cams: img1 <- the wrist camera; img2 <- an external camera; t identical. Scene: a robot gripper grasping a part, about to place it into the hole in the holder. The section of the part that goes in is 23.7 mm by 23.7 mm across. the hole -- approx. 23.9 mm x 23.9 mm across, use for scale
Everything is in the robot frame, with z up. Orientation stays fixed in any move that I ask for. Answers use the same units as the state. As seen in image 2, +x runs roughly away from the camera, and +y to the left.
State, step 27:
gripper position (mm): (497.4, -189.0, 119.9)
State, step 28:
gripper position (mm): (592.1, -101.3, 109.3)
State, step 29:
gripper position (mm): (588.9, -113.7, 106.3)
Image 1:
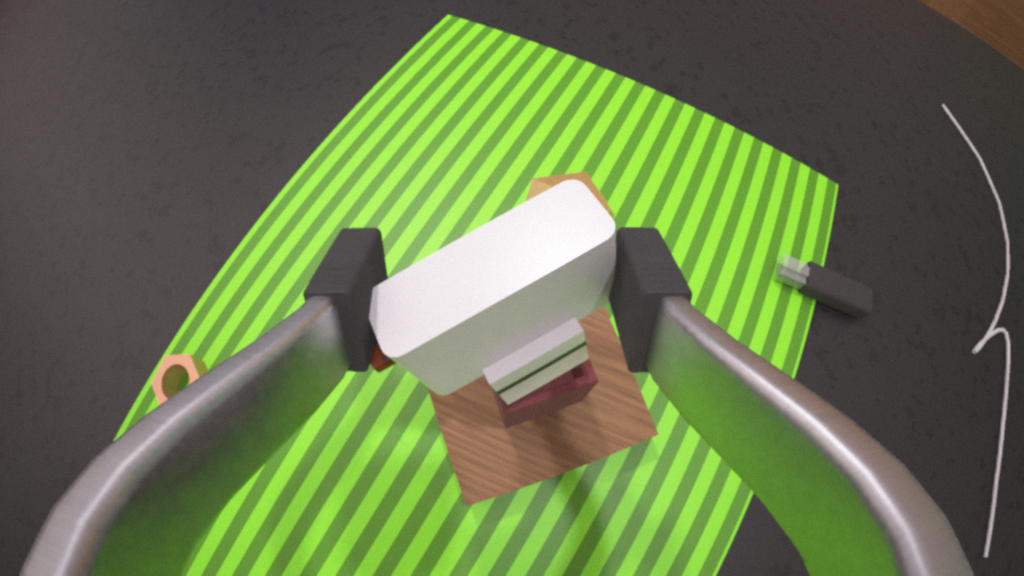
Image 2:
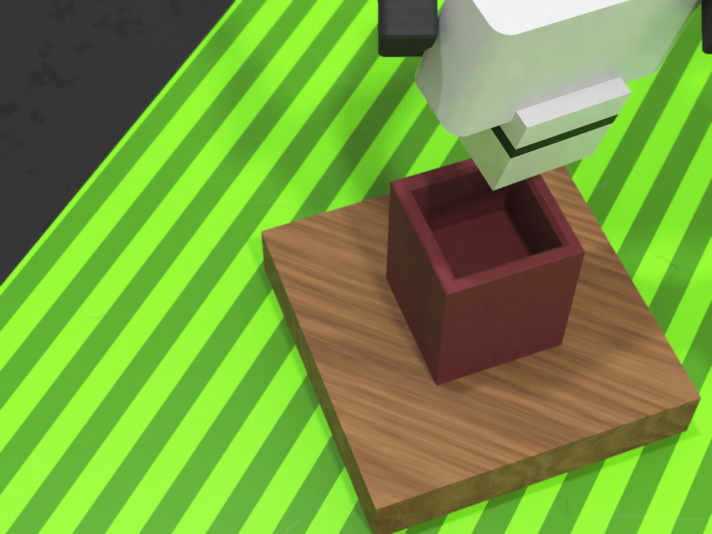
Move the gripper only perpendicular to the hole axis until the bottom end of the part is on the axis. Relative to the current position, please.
(-4.5, 3.0, 0.0)
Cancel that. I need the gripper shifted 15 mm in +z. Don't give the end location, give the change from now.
(0.0, 0.0, 15.0)
